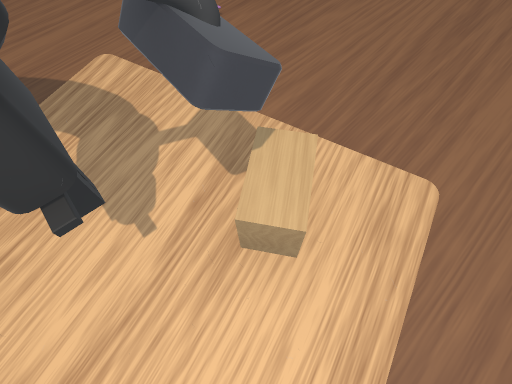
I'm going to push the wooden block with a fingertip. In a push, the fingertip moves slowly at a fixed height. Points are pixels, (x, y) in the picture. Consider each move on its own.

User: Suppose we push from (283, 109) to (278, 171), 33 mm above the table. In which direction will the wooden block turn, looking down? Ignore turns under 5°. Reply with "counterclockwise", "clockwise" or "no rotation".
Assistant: no rotation

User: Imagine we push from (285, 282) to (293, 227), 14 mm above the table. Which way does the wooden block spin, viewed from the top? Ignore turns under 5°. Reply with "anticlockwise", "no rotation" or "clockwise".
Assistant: anticlockwise

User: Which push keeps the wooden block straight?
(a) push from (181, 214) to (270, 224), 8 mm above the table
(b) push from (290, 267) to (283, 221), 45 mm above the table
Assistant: (b)
